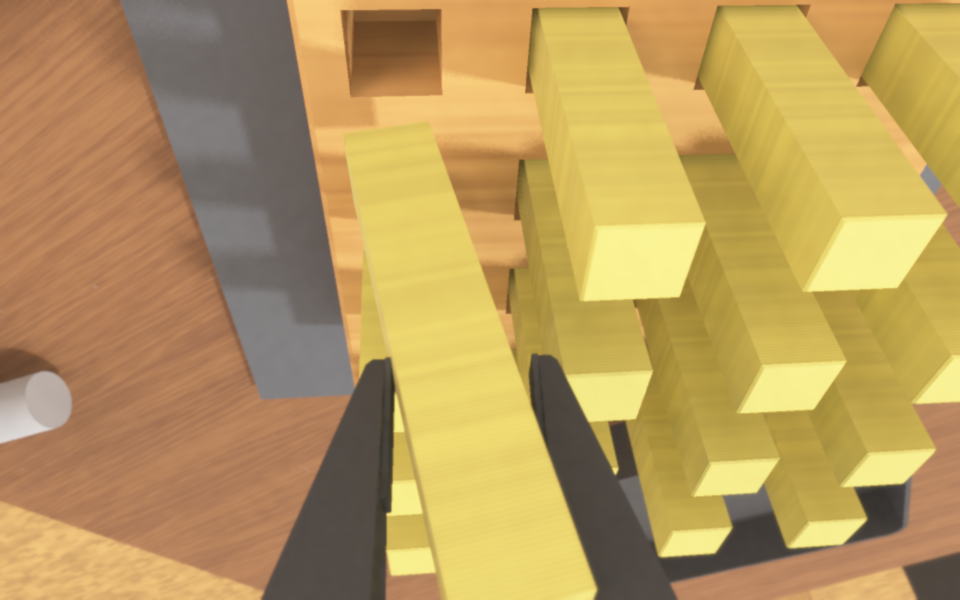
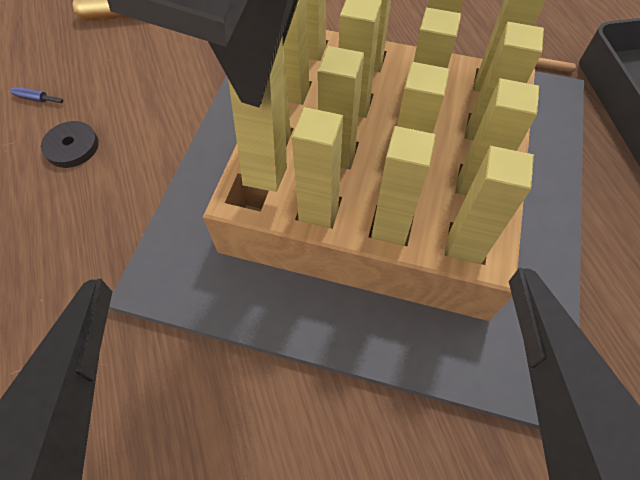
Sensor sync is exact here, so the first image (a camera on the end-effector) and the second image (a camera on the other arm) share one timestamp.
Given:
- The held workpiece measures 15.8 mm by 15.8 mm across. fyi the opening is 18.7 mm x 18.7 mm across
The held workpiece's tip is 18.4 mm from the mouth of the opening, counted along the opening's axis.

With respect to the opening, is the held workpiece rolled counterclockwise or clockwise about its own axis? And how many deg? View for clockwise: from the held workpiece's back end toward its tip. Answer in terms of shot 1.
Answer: counterclockwise, 1°
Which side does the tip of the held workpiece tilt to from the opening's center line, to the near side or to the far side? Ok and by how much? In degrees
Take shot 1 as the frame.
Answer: far side, 1°
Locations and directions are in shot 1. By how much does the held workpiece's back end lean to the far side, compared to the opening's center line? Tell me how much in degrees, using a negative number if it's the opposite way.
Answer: -1
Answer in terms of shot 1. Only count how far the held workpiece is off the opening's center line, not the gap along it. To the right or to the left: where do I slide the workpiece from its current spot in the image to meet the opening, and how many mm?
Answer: To the right, 1.0 mm
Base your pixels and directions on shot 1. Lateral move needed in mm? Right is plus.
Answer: 1.0 mm
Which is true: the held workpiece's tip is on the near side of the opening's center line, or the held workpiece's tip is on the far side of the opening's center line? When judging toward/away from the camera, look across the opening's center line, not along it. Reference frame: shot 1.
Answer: far side
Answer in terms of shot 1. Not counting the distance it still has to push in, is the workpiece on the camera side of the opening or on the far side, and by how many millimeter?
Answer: On the far side, 11.1 mm.
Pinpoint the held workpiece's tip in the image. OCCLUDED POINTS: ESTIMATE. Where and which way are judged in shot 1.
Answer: (389, 160)
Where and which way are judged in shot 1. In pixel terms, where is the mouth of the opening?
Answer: (393, 55)
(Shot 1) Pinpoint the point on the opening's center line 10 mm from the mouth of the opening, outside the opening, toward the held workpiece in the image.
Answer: (394, 84)
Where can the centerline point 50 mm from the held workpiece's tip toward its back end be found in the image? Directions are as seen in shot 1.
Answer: (448, 368)
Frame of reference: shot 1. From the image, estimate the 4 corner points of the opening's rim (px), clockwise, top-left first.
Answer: (340, 10), (441, 8), (442, 95), (350, 97)
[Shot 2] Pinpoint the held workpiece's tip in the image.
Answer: (265, 177)
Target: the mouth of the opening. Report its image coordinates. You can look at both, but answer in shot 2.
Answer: (248, 191)
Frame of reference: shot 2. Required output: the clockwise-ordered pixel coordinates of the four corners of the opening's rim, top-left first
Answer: (237, 173), (272, 181), (260, 211), (224, 203)
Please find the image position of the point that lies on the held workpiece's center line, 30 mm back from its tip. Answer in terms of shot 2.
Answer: (260, 124)
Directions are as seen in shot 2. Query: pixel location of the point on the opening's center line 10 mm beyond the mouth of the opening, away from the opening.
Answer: (246, 180)
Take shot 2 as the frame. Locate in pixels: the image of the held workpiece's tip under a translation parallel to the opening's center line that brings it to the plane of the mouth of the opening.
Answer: (269, 199)
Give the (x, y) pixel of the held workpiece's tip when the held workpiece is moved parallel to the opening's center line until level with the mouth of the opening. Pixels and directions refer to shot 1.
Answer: (389, 103)
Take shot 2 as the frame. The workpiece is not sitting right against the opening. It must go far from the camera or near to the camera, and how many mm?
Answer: Far from the camera, by 6.7 mm.
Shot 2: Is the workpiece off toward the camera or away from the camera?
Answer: toward the camera
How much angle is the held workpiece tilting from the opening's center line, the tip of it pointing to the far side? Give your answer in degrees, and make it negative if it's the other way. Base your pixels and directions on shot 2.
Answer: -9
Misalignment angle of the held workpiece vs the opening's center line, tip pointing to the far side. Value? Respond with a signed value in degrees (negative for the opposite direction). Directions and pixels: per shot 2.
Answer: -9
